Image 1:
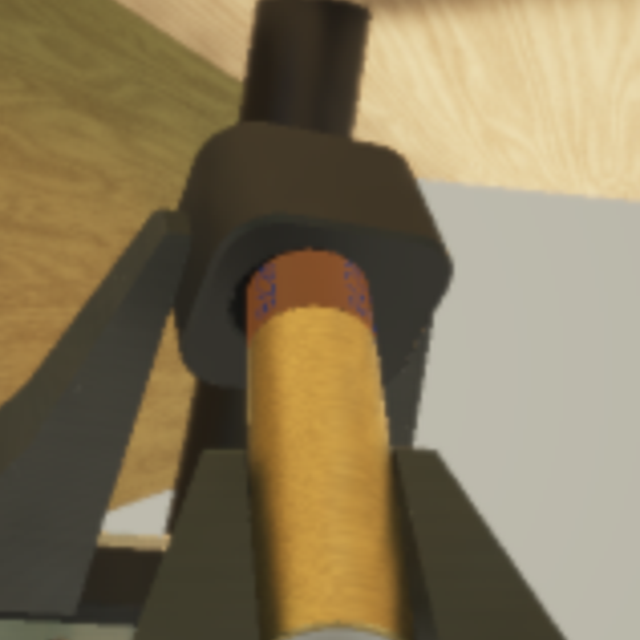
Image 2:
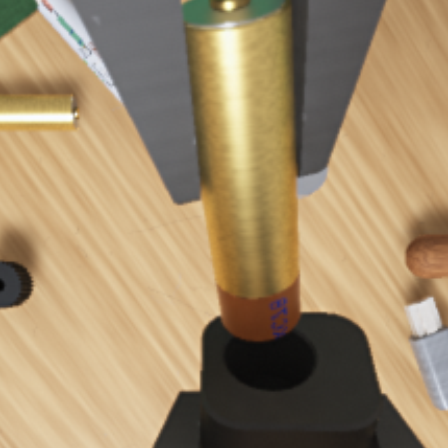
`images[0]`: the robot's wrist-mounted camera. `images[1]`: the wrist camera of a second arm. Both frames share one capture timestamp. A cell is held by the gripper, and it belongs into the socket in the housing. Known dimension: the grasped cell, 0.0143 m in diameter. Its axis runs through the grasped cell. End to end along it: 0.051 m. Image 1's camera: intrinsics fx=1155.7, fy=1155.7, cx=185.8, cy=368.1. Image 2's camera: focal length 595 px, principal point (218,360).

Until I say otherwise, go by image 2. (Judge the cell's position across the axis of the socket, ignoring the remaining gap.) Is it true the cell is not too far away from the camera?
No
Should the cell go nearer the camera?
Yes
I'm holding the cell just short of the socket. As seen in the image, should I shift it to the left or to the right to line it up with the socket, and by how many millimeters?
To the right, 2.4 mm
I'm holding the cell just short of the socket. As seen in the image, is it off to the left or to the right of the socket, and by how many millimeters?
To the left, 2.4 mm
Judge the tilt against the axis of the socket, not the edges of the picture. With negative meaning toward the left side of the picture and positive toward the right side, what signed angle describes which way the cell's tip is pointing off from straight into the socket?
+8.2°
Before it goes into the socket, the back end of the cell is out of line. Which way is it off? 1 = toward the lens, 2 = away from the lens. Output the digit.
1
